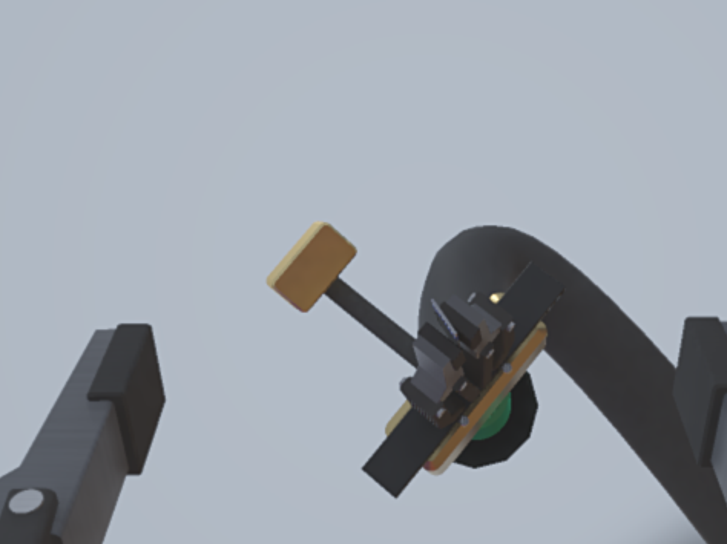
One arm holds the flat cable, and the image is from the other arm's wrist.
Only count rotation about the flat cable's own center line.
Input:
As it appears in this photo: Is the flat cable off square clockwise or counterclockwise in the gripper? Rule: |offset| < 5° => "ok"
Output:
clockwise
